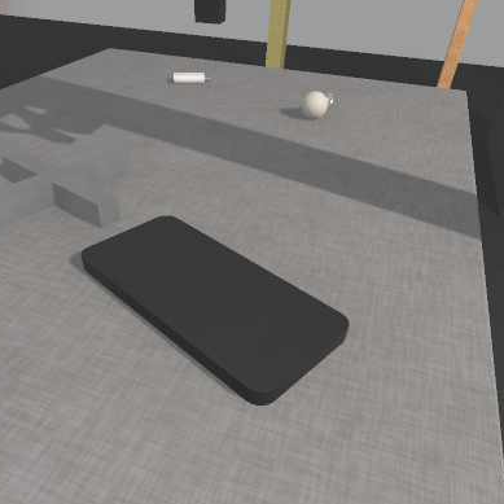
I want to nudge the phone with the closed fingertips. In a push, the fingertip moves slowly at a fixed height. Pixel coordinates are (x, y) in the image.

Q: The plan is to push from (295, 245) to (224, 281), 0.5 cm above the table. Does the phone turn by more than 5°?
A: No
